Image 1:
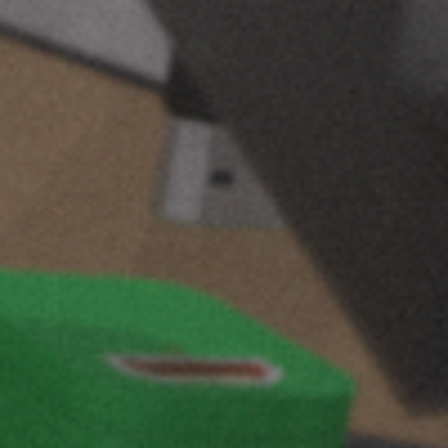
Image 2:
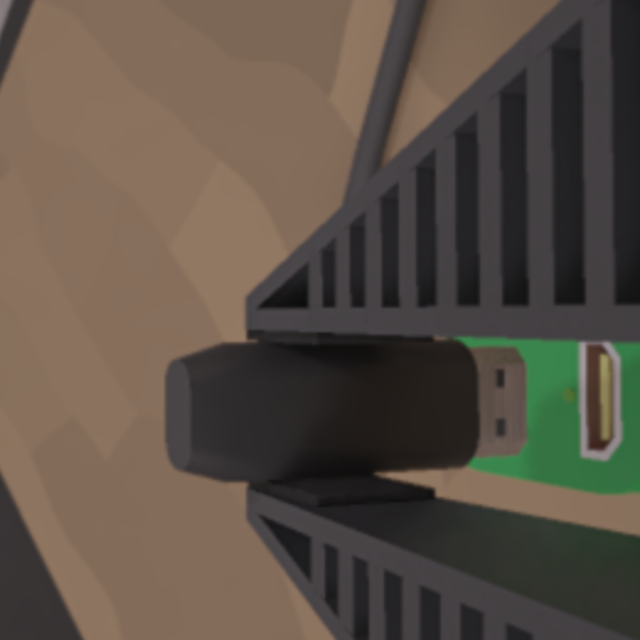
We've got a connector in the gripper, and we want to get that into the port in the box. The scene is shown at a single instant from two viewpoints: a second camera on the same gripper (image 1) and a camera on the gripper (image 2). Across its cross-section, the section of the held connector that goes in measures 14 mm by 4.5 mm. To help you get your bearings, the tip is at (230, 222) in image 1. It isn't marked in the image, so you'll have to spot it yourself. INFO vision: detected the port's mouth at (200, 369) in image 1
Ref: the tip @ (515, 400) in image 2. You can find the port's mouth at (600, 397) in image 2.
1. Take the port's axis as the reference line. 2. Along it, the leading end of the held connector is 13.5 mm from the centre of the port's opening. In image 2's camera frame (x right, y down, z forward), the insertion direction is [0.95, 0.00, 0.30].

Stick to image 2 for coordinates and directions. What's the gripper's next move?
It's lined up and straight, so push it straight in.

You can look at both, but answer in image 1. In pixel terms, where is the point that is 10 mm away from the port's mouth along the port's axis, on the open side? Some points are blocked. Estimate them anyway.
(223, 261)

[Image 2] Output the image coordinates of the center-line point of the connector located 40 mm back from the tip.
(236, 412)

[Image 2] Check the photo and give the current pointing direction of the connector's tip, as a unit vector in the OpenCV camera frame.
[0.95, -0.01, 0.30]

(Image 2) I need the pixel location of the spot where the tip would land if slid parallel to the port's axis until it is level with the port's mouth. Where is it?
(600, 397)

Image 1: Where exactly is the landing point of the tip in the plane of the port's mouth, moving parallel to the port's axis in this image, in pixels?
(201, 369)

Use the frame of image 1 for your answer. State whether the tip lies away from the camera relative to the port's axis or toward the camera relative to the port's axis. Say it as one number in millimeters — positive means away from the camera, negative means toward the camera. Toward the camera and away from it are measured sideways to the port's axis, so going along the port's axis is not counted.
0
